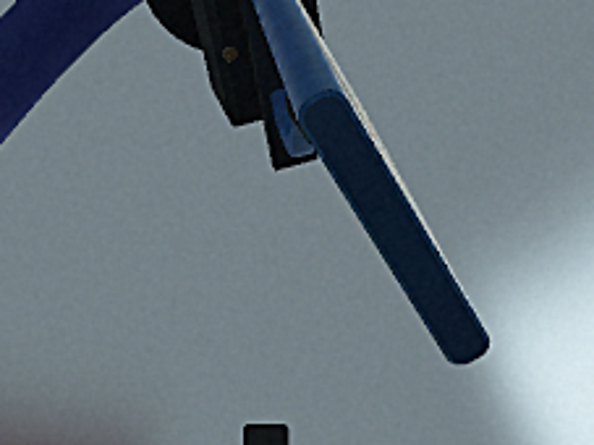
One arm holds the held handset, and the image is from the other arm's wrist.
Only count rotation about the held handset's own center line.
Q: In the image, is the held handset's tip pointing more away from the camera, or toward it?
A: toward
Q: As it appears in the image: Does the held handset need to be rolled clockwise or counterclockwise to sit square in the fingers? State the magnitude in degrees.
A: clockwise, 20°
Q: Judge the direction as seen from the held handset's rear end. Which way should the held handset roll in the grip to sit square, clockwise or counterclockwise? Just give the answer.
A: counterclockwise
